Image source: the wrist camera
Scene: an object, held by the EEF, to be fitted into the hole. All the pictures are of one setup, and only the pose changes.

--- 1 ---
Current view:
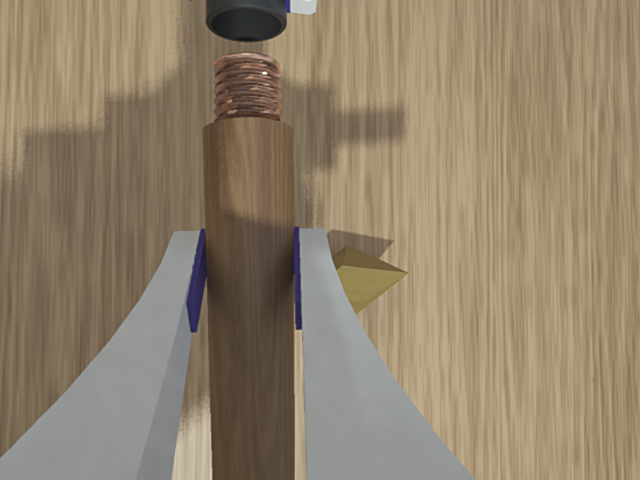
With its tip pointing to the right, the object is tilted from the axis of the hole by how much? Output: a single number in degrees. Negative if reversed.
0

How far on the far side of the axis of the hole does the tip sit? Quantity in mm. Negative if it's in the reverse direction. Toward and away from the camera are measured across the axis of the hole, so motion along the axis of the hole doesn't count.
0
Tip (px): x=247, y=64
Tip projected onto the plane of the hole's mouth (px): x=246, y=25
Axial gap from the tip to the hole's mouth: 10 mm

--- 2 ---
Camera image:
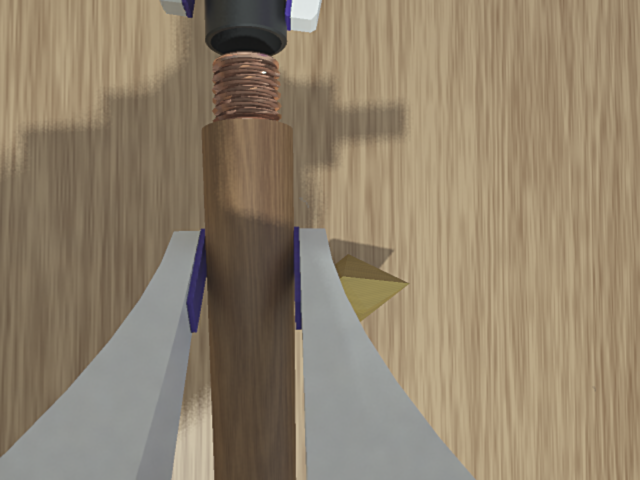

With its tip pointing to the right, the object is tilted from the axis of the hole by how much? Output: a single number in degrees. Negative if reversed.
-1

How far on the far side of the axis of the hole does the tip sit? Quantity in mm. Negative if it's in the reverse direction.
0
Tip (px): x=246, y=63
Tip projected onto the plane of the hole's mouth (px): x=245, y=43
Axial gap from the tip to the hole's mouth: 5 mm

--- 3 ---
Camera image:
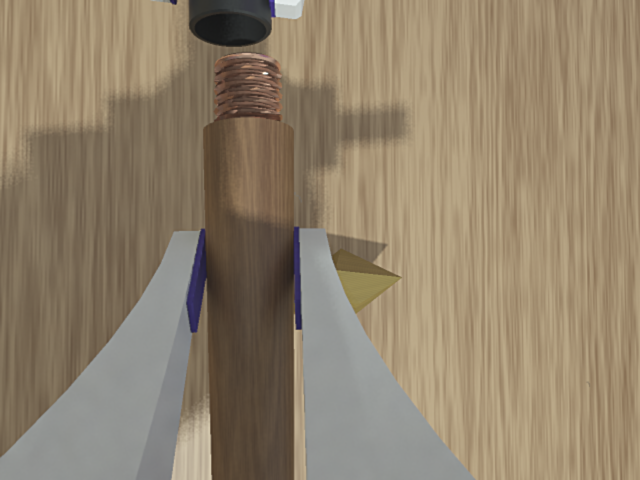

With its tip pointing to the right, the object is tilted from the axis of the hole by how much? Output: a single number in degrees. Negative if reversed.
0

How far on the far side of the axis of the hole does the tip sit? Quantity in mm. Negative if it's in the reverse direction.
2
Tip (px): x=247, y=64
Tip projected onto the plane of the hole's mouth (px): x=247, y=34
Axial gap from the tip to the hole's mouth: 8 mm

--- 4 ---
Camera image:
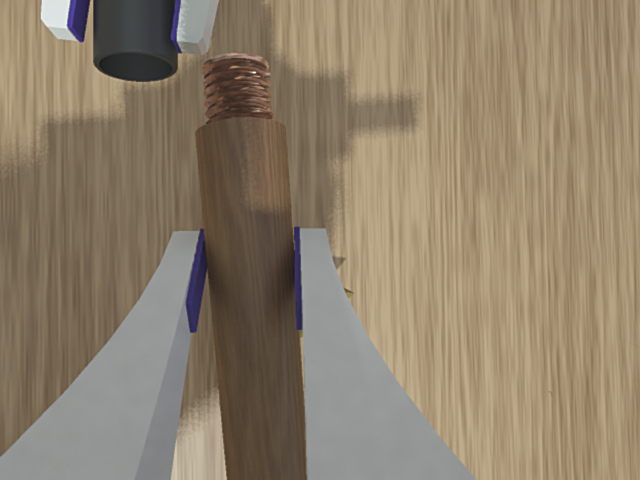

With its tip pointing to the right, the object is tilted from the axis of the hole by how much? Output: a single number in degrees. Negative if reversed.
-3

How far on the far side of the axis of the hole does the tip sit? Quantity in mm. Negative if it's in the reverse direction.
-5
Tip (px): x=235, y=65
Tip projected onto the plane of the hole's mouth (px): x=235, y=63
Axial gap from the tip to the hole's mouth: 1 mm

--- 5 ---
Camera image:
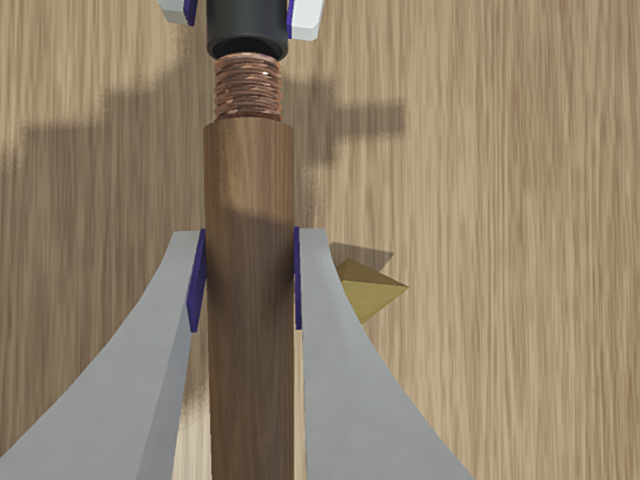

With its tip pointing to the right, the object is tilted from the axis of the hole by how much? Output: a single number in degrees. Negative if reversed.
0

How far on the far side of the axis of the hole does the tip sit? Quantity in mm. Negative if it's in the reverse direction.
0
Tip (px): x=247, y=64
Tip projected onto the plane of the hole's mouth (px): x=247, y=52
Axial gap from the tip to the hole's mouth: 3 mm

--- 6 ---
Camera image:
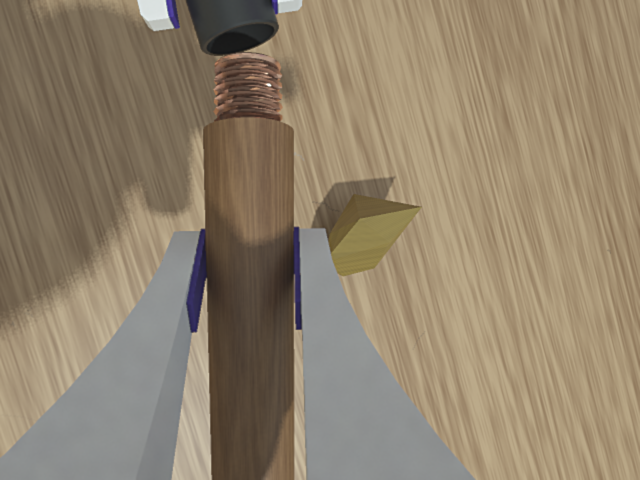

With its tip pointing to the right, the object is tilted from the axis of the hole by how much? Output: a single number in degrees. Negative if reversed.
16

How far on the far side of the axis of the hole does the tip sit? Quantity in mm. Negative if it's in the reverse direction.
0
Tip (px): x=247, y=64
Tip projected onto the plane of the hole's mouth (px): x=239, y=39
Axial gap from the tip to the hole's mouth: 6 mm

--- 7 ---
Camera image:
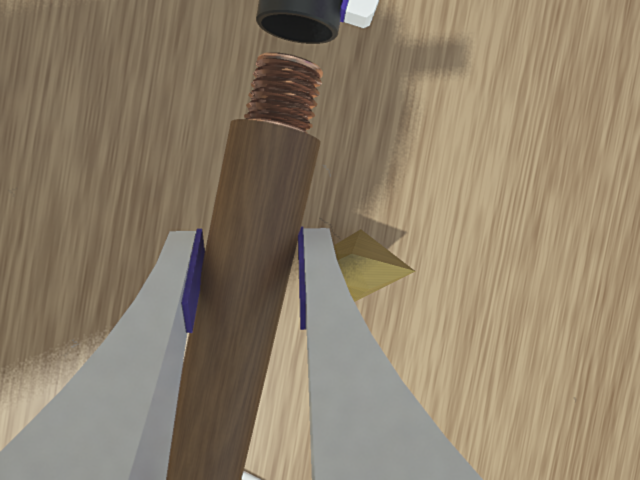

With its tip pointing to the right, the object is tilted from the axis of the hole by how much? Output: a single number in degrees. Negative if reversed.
3

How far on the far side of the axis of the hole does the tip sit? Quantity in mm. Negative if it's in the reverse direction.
0
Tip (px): x=290, y=64
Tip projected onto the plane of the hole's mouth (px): x=296, y=28
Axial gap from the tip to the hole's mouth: 8 mm

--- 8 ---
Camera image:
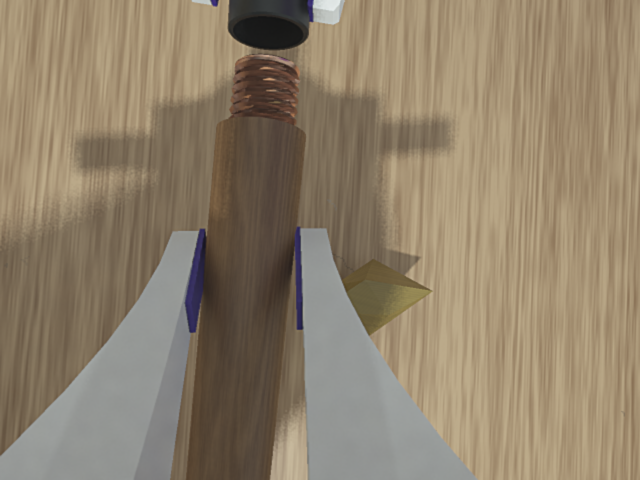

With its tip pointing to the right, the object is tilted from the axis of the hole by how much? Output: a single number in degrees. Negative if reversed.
3

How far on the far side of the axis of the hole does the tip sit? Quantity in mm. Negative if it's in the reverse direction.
2
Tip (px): x=267, y=67
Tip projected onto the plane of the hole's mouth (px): x=269, y=37
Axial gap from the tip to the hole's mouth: 8 mm
